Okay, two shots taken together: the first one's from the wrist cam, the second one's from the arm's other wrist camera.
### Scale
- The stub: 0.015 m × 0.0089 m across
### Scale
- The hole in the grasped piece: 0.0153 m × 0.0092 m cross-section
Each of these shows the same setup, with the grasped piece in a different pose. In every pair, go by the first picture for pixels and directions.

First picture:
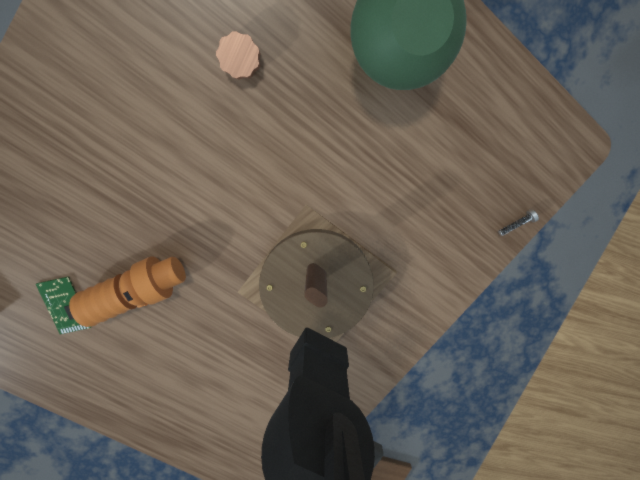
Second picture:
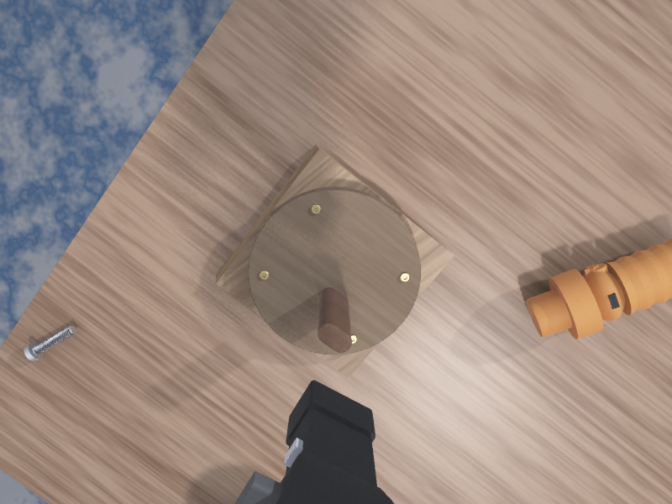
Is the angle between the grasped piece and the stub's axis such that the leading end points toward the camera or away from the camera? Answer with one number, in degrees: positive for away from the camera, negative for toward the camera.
0
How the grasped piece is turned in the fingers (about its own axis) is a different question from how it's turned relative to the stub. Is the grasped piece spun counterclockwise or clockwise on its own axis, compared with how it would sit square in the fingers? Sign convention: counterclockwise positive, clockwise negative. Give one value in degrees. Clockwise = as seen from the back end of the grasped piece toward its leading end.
+8
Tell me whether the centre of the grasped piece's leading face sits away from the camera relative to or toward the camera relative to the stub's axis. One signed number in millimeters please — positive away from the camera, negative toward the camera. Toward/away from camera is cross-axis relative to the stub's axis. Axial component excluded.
+0.5
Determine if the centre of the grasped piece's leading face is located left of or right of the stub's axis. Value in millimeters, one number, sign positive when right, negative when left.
+1.7
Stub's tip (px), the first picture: (316, 297)
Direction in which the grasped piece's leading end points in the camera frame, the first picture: [-0.01, -0.26, 0.97]
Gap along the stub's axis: 58.3 mm

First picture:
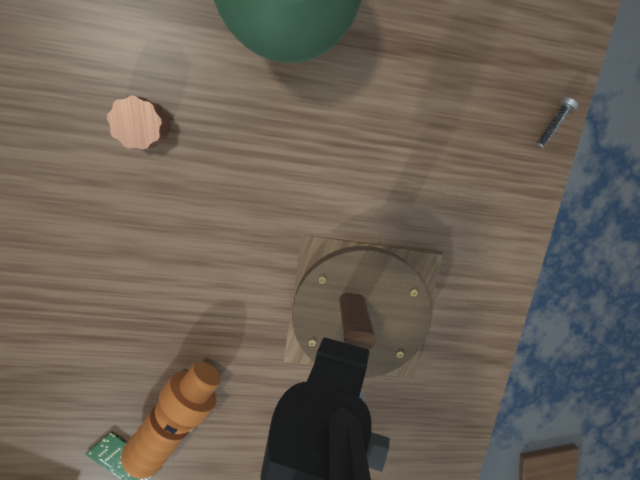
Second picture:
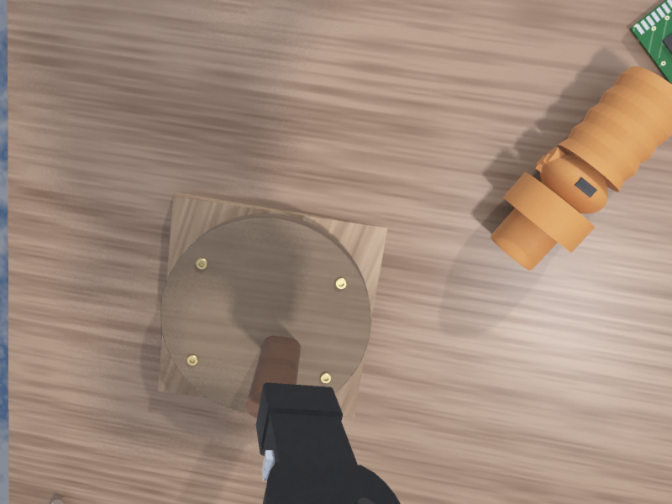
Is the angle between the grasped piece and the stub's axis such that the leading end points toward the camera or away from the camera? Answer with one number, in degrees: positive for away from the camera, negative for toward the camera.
+5
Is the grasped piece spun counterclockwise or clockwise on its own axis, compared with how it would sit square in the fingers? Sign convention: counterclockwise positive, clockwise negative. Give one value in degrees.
+26
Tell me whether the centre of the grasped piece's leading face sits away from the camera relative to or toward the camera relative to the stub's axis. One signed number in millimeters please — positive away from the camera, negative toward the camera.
+3.2
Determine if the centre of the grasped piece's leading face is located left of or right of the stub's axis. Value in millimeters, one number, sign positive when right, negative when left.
-8.9
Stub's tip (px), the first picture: (360, 340)
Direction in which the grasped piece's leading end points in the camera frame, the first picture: [0.19, -0.20, 0.96]
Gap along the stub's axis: 7.7 mm
